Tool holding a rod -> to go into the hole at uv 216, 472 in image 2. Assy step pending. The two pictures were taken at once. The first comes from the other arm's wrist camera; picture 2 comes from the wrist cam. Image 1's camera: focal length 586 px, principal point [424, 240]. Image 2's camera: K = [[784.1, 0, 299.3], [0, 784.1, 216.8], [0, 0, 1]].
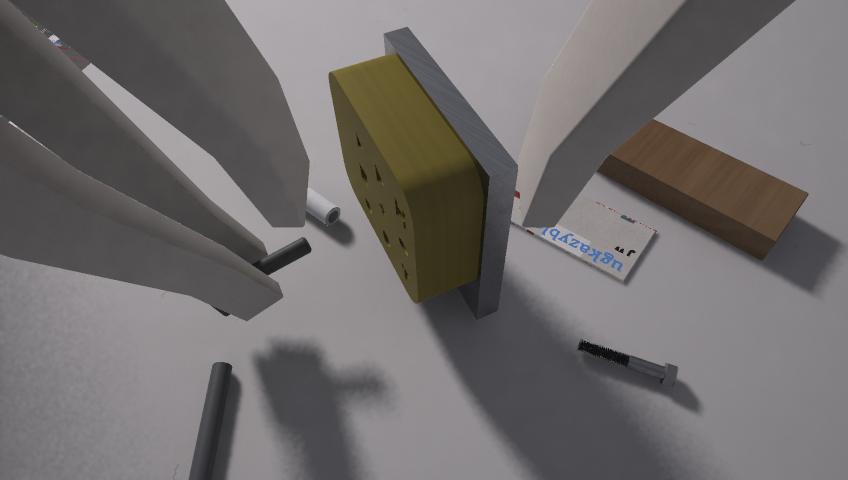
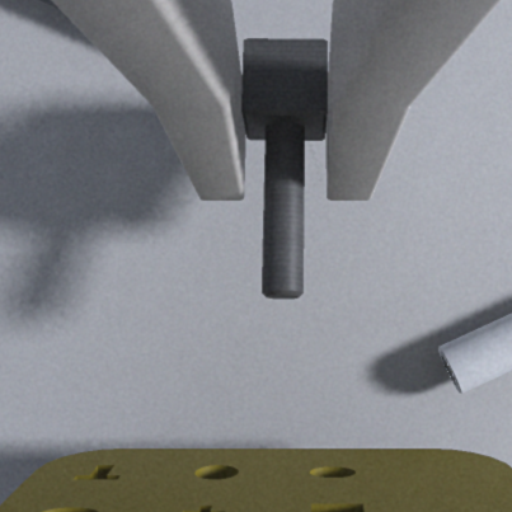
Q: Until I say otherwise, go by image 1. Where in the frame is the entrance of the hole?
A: [386, 238]
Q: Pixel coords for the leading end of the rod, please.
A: [308, 243]
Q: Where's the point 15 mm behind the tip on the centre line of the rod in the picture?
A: [263, 267]
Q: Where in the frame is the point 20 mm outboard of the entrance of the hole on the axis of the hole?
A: [323, 262]
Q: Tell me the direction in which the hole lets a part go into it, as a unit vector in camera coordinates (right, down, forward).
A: [0.91, -0.35, 0.24]
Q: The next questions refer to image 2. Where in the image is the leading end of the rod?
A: [282, 297]
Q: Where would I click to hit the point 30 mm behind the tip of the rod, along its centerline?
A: [286, 72]
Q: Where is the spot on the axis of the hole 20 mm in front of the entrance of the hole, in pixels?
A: [216, 312]
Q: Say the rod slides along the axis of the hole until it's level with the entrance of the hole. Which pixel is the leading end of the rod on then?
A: [282, 473]
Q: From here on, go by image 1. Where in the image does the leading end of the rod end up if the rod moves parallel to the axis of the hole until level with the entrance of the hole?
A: [376, 218]
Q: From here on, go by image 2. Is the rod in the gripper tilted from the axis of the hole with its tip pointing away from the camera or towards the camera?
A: Towards
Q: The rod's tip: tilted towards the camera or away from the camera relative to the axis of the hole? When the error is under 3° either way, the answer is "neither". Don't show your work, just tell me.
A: Towards
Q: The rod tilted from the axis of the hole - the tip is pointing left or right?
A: Left
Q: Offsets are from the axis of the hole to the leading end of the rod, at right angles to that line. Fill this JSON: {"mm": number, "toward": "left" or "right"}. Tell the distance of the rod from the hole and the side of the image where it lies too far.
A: {"mm": 8, "toward": "right"}
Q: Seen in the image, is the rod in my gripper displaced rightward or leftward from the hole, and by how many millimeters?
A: Rightward, 8 mm
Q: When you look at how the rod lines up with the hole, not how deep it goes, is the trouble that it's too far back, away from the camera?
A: No
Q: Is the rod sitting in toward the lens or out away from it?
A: in
